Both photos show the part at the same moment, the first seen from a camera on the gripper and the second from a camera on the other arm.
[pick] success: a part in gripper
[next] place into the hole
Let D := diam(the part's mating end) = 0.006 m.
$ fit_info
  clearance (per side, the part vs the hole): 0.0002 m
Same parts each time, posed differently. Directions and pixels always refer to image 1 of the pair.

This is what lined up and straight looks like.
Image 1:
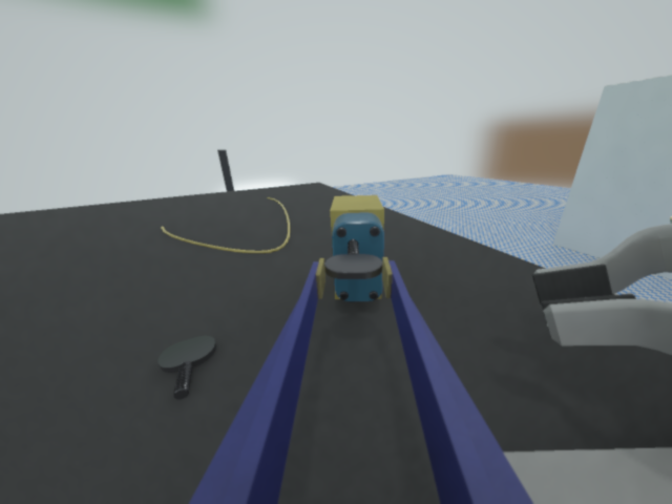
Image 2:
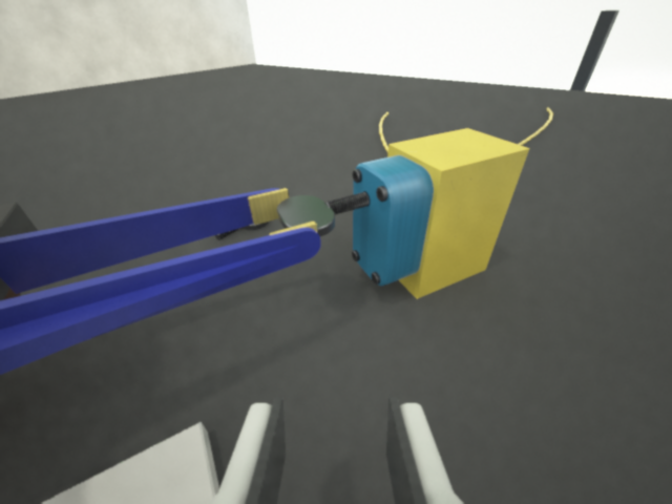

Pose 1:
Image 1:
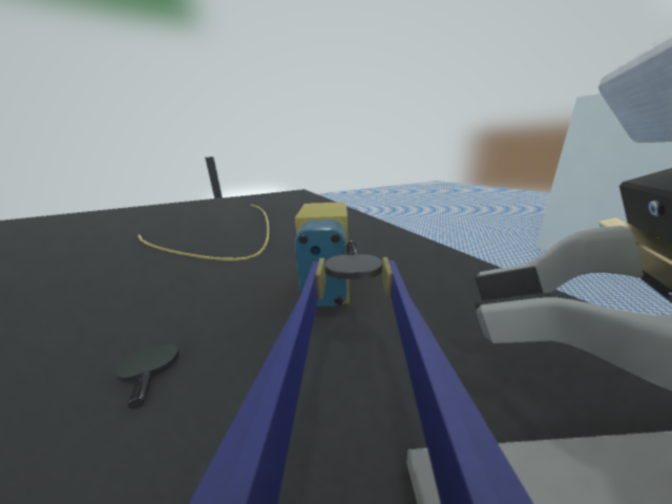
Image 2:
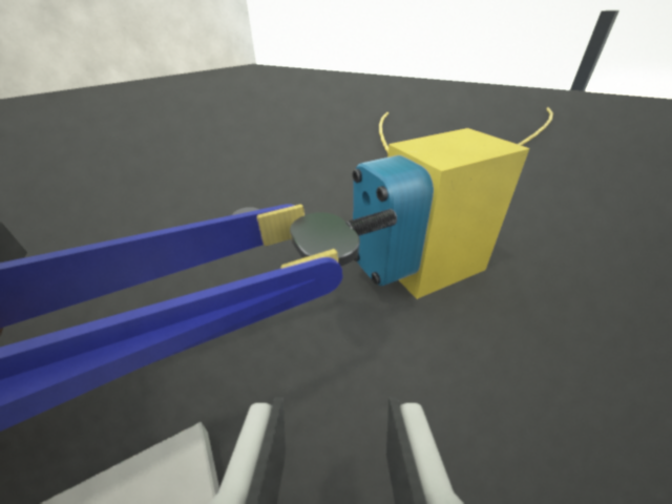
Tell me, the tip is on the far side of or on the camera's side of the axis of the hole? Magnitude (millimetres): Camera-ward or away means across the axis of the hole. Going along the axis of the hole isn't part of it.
5.5 mm to the camera's side
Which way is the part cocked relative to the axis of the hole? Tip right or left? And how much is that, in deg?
0°
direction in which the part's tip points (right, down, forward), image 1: [0.02, -0.38, 0.93]

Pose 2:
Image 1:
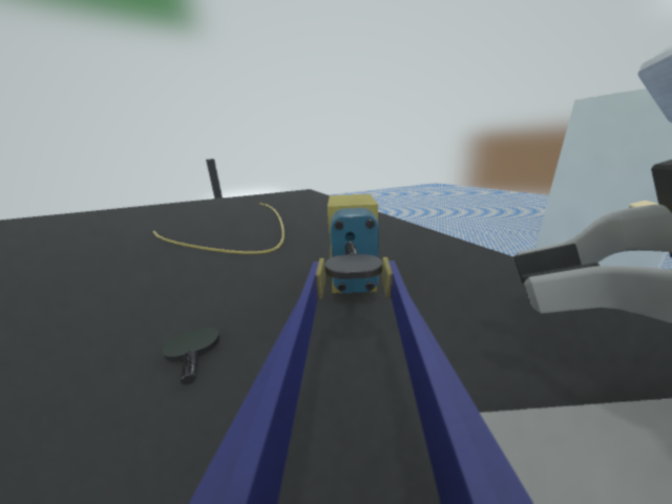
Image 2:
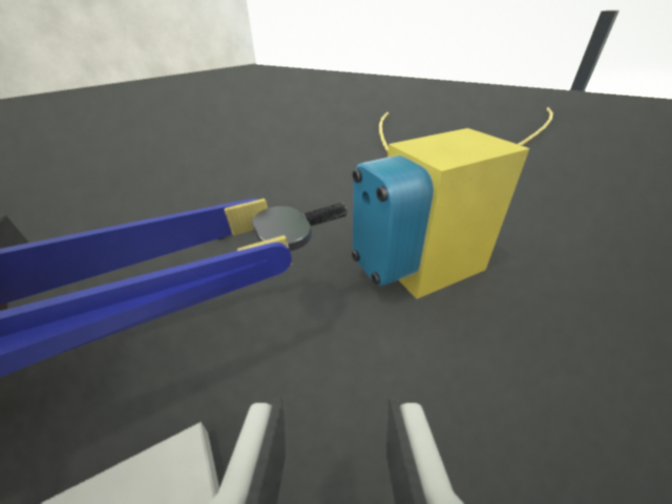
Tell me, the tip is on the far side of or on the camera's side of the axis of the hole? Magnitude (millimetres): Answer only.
2.3 mm to the far side
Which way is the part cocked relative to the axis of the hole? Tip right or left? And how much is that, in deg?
1° left
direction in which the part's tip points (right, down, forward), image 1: [-0.01, -0.37, 0.93]
